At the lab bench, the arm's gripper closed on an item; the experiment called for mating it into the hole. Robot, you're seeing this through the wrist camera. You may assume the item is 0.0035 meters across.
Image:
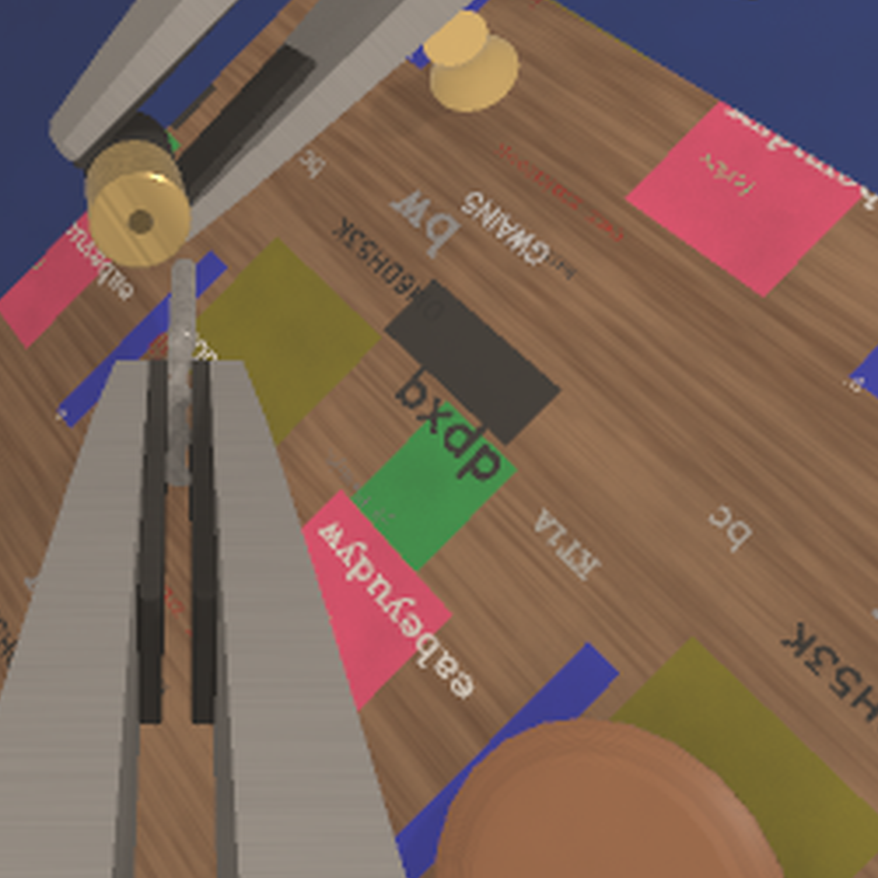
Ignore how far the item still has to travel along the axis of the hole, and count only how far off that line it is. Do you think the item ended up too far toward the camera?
No
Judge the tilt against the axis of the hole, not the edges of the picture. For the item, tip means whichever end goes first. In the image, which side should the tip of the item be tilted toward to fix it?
Left
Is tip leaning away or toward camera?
away
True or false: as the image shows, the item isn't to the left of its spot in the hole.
True
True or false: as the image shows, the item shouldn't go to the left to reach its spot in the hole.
False
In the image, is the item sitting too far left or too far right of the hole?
Right
